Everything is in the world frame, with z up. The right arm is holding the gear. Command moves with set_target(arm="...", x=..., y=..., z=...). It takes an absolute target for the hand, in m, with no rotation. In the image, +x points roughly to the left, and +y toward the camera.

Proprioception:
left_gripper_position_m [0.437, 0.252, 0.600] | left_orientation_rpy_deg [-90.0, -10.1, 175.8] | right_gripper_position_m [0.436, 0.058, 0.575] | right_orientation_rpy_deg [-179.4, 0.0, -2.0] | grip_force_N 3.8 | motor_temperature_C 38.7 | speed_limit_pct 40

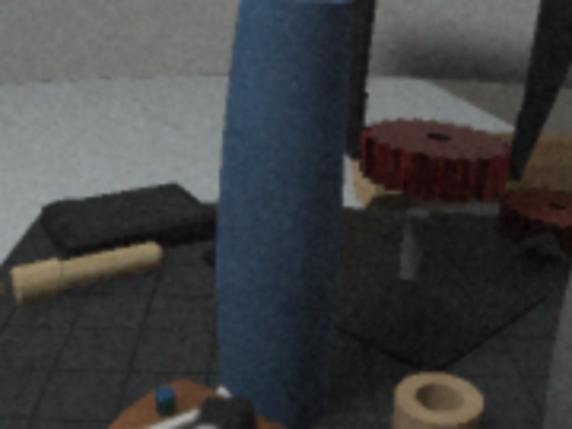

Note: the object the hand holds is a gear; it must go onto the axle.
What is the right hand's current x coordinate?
0.436 m
